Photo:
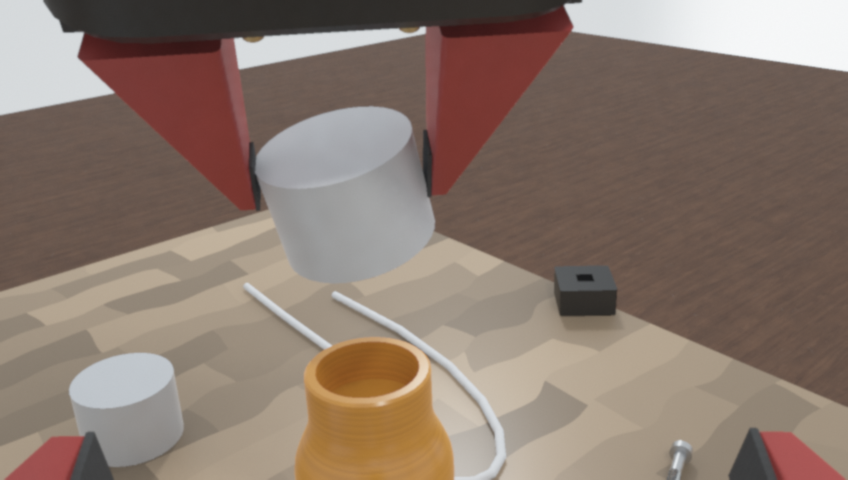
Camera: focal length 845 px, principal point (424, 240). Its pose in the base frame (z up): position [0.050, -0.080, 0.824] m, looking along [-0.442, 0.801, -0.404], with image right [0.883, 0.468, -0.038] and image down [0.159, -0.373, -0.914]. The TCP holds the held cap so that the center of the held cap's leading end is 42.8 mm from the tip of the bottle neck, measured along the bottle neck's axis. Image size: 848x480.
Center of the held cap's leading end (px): (360, 236)
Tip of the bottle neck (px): (367, 368)
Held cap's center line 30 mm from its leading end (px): (333, 149)
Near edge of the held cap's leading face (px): (366, 279)
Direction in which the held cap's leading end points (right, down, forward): [0.21, 0.81, 0.55]
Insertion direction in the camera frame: [0.04, 0.91, 0.40]
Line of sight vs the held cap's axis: 58 degrees
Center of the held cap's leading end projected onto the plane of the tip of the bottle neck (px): (370, 360)
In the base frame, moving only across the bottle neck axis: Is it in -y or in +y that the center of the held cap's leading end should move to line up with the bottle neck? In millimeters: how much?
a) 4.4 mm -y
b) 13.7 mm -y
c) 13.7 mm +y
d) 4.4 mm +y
a
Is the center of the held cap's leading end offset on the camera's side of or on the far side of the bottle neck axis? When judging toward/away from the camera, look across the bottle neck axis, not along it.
Far side
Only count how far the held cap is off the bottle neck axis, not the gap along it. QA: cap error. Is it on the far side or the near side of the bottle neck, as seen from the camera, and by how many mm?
Far side, 4.6 mm
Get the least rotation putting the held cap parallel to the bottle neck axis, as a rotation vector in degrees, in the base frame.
[-14, 4, 0]
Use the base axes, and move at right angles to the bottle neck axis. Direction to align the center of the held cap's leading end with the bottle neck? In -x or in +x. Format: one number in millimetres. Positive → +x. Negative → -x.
1.7
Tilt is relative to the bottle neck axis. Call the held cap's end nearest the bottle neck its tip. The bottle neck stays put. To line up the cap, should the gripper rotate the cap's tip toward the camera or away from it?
Rotate the tip 9° toward the camera.
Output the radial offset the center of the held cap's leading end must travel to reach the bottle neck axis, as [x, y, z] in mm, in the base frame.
[1.7, -4.4, 0.0]
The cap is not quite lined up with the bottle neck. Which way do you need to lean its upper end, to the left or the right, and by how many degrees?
To the right, 11°
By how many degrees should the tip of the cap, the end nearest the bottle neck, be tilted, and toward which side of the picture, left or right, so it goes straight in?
11° to the left
